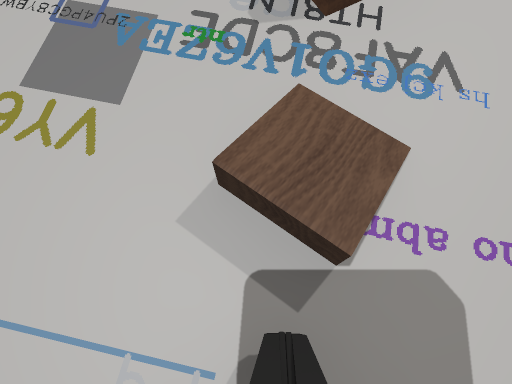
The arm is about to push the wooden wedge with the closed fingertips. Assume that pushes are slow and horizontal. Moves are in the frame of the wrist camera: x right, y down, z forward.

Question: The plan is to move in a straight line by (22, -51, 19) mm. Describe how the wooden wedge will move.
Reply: It slides, and turns counterclockwise by about 35° (seen from above).
